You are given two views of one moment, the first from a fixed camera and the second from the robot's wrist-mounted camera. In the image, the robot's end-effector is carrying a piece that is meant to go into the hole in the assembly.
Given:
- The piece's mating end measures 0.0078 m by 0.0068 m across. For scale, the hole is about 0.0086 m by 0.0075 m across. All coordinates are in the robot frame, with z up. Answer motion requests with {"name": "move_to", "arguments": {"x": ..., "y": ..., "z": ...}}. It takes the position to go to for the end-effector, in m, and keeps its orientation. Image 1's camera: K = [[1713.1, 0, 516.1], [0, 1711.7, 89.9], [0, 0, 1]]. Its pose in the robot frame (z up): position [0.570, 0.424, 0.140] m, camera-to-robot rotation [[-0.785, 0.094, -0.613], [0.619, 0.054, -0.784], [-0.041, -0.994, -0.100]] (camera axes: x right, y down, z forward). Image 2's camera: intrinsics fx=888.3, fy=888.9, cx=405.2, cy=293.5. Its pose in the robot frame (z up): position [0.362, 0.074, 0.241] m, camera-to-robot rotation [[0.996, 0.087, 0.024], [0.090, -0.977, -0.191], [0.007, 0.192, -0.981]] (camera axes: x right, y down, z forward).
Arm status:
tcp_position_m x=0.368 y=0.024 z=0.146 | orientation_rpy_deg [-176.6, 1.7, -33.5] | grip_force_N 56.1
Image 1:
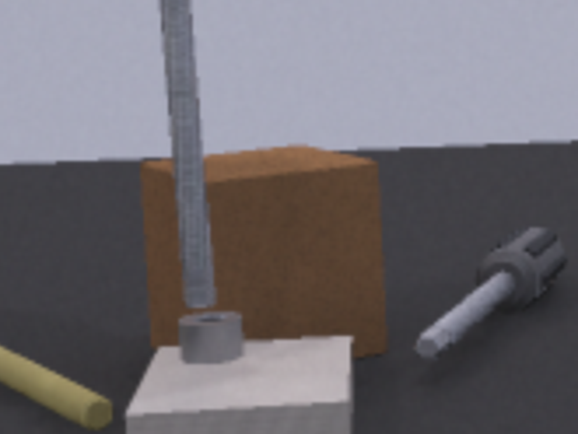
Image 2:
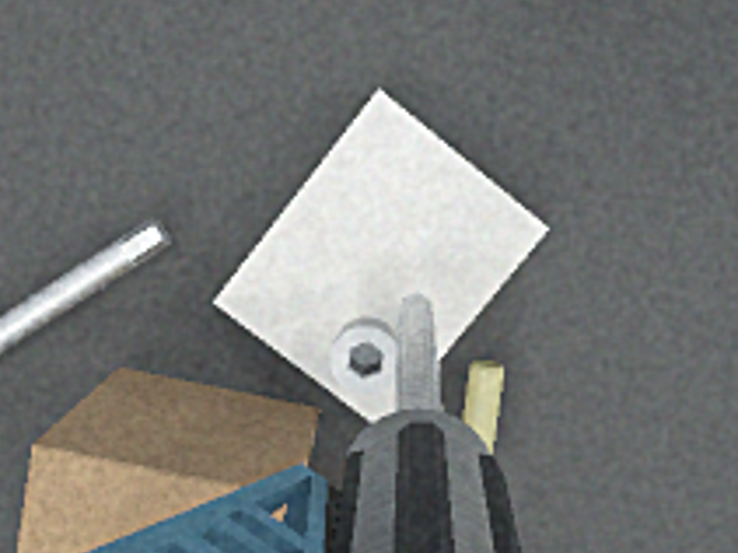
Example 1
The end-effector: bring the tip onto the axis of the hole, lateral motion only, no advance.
{"name": "move_to", "arguments": {"x": 0.358, "y": 0.008, "z": 0.146}}

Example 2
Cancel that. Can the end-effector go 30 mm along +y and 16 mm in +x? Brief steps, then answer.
Now at x=0.368 y=0.024 z=0.146
Move by x=0.016 y=0.030 z=0.000
x: 0.368 + 0.016 = 0.384
y: 0.024 + 0.030 = 0.054
z: 0.146 + 0.000 = 0.146
Answer: {"name": "move_to", "arguments": {"x": 0.384, "y": 0.054, "z": 0.146}}
